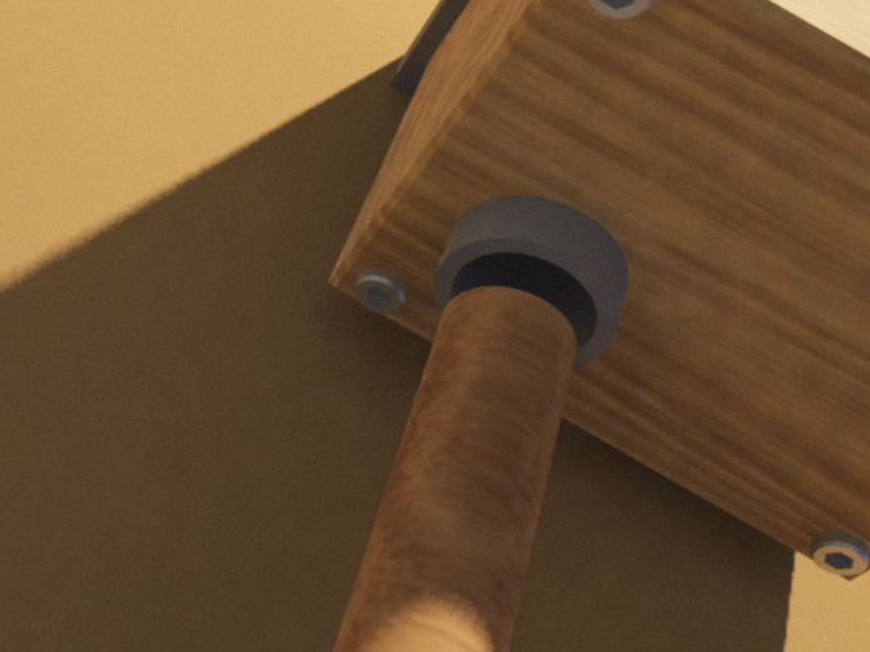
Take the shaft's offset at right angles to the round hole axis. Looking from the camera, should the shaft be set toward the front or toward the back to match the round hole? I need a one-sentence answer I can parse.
It should be set toward the back.
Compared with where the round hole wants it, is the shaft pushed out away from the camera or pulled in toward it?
Pulled in
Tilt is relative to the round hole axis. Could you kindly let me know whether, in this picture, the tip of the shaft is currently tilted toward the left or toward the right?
The tip is tilted toward the left.
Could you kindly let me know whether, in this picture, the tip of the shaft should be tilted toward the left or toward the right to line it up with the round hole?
The tip should be tilted toward the right.
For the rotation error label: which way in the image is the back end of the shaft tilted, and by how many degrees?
Right, 2°
